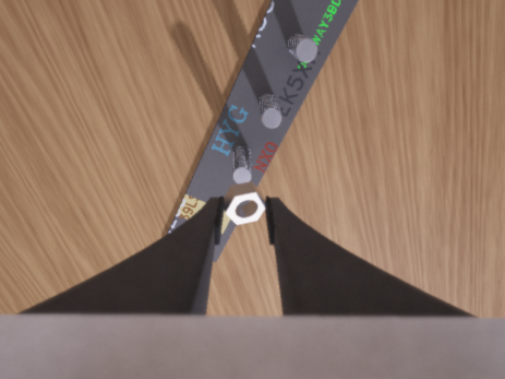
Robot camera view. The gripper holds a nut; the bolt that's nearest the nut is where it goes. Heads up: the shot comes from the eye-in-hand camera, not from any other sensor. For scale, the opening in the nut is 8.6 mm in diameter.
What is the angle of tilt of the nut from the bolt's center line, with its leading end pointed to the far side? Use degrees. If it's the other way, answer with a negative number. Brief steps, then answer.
Leading end at [241, 196]
10 mm back along its center line: [249, 215]
If it were straight, that would be at [241, 209]
The difference has a component of 6.2 px to the far side
At about 2.63 px/mm, that's 6.2 / 2.63 = 2.4 mm
Its tail end leans asin(2.4 / 10) = 14° that way, so its leading end points to the near side
Answer: -14
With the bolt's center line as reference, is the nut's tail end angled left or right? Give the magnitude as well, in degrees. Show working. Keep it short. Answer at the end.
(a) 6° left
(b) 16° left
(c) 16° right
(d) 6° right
Leading end at [241, 196]
10 mm back along its center line: [249, 215]
If it were straight, that would be at [241, 209]
The difference has a component of 8.0 px right
At about 2.97 px/mm, that's 8.0 / 2.97 = 2.7 mm
Its tail end leans asin(2.7 / 10) = 16° that way, so its leading end points left
Answer: c
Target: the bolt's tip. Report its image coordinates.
[242, 176]
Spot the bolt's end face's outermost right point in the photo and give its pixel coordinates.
[251, 176]
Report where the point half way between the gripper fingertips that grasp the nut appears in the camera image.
[244, 203]
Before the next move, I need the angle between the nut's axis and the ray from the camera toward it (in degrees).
42
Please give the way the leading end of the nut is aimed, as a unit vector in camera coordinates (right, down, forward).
[-0.25, -0.65, 0.72]
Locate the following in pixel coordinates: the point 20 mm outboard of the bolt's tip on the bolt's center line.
[241, 197]
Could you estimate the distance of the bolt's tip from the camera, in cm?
15.2 cm
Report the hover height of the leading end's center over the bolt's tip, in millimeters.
20.0
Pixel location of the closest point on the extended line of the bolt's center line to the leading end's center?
[241, 197]
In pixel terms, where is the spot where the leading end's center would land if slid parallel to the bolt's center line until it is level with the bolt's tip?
[242, 175]
